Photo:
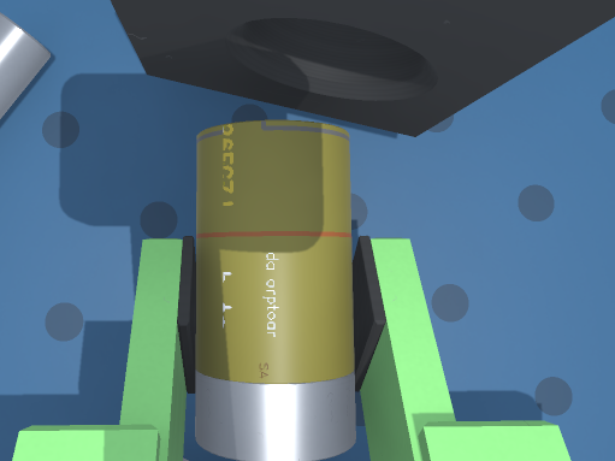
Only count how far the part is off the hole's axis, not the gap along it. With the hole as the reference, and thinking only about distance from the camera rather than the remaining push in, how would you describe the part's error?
Further from the camera than the target
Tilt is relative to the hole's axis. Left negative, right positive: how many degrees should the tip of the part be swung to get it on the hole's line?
13°
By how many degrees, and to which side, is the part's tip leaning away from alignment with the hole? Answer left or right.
13 degrees, left
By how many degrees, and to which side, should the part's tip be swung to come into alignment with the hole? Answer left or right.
13 degrees, right
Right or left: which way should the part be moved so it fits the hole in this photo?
right
